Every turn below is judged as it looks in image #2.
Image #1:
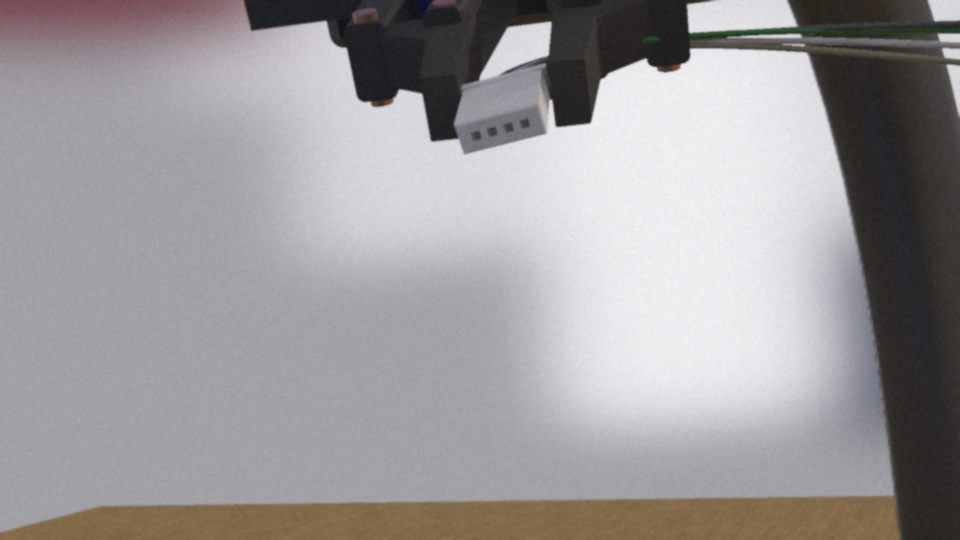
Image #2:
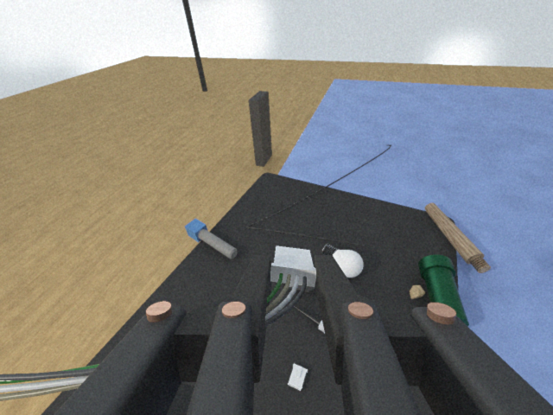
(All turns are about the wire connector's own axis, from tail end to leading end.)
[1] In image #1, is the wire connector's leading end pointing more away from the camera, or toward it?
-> toward
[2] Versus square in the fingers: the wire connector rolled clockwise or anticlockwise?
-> clockwise
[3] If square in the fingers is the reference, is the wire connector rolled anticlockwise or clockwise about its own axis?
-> clockwise
